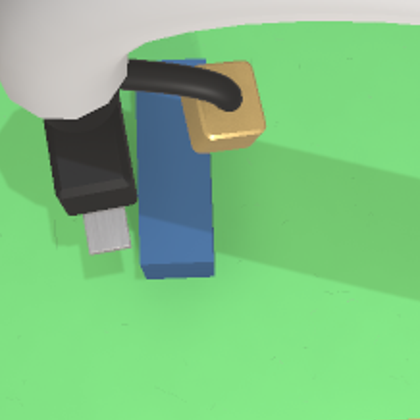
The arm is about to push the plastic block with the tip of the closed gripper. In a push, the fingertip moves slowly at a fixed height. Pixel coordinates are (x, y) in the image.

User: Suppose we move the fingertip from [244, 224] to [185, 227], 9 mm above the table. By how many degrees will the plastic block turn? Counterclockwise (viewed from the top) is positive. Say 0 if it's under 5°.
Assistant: -18
